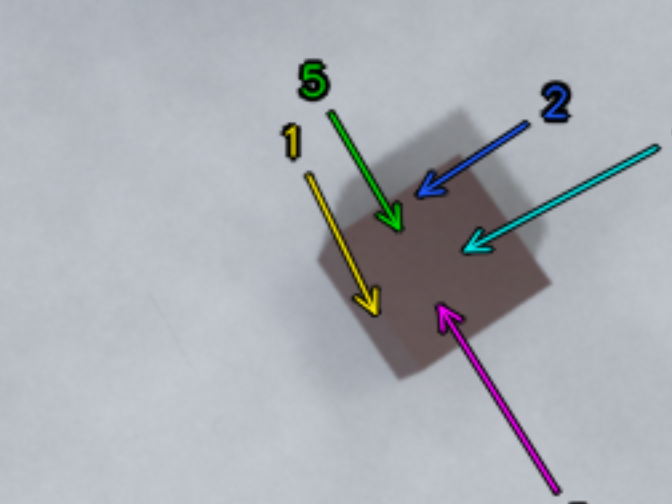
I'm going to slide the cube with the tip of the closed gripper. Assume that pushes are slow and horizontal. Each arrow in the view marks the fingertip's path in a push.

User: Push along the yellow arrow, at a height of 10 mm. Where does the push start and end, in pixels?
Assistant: From [308, 175] to [375, 312]

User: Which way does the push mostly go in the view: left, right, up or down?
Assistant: down

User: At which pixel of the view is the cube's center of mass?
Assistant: [428, 271]

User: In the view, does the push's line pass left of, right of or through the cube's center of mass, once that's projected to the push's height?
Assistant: Left of it

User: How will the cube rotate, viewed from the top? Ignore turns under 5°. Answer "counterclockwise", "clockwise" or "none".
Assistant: counterclockwise
